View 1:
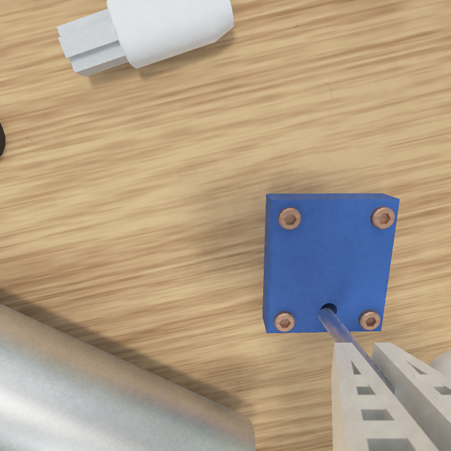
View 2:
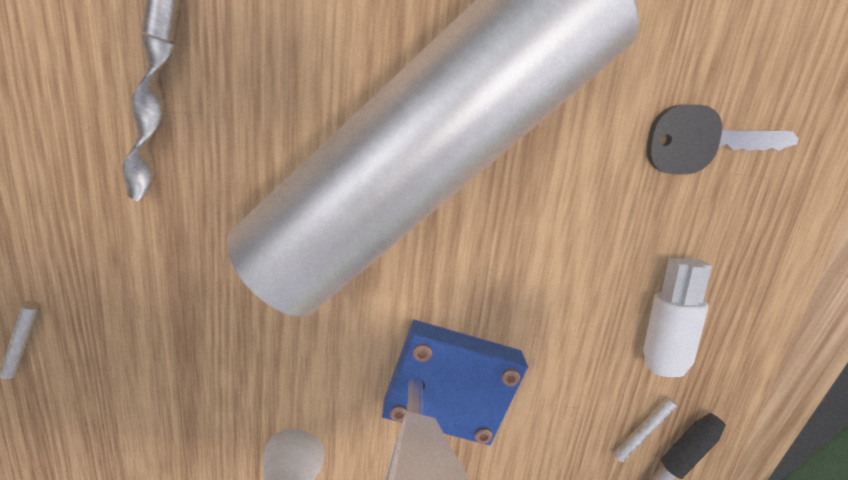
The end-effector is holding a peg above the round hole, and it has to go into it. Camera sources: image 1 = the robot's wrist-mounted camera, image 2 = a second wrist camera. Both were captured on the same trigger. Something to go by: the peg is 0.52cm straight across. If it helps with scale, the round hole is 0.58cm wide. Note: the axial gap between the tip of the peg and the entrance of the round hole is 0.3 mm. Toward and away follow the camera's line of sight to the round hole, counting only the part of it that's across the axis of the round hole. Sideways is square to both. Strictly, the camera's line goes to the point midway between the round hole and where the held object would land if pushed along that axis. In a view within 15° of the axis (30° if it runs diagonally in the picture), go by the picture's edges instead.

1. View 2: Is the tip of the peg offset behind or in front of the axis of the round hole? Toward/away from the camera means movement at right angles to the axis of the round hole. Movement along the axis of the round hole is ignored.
In front
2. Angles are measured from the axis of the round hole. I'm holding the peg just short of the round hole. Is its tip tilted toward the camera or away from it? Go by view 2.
Toward the camera.
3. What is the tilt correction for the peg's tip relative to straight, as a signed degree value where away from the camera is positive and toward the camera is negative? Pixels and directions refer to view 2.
+4°
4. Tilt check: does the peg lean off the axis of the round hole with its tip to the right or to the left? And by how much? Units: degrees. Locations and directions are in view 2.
1° right
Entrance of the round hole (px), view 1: [328, 310]
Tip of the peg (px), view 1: [325, 314]
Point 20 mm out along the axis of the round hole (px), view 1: [352, 348]
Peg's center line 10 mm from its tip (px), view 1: [338, 331]
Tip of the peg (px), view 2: [415, 383]
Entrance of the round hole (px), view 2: [417, 385]
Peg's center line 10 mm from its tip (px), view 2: [415, 402]
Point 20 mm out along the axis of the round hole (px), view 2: [417, 424]
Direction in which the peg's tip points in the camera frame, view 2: [0.00, -0.37, 0.93]
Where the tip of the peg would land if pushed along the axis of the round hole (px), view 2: [415, 382]
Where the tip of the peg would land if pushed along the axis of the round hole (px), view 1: [325, 314]
